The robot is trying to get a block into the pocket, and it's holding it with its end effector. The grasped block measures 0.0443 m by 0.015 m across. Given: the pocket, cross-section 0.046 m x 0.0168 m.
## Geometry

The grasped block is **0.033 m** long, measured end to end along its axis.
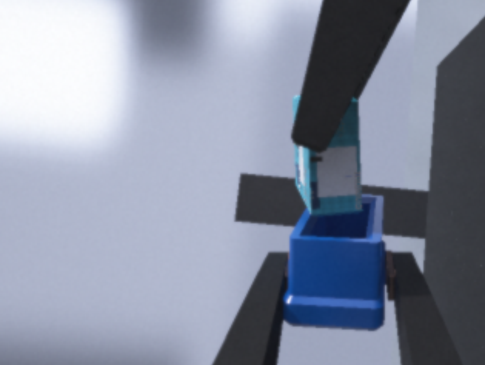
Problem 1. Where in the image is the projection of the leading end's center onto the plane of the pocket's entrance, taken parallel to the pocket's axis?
[325, 212]
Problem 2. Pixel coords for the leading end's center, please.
[325, 198]
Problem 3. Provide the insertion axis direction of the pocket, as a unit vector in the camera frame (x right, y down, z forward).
[-0.02, 1.00, 0.08]
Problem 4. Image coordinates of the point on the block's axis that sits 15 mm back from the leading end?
[323, 153]
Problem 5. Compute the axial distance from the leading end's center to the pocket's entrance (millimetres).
4.8 mm
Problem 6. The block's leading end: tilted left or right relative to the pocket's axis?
Right
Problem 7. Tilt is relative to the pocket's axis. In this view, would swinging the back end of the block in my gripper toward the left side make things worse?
Yes
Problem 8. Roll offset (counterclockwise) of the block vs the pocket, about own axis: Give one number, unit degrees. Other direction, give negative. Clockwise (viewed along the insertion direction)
16
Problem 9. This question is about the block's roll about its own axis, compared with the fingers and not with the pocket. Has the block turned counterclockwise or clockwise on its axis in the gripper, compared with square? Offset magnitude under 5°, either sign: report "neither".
Counterclockwise
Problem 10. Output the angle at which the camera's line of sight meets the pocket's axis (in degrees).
75°
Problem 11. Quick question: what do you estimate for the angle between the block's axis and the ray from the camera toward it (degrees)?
77°
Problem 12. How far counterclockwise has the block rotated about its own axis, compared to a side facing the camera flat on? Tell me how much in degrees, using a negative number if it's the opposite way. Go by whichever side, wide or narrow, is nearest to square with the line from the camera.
8
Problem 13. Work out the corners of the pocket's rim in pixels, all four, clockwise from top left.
[325, 196], [370, 198], [365, 236], [306, 234]
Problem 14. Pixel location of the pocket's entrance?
[342, 213]
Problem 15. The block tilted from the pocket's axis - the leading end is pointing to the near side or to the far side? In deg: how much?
Near side, 1°
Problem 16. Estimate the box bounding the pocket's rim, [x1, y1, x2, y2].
[306, 196, 370, 236]
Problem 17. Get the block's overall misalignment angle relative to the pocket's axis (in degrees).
3°
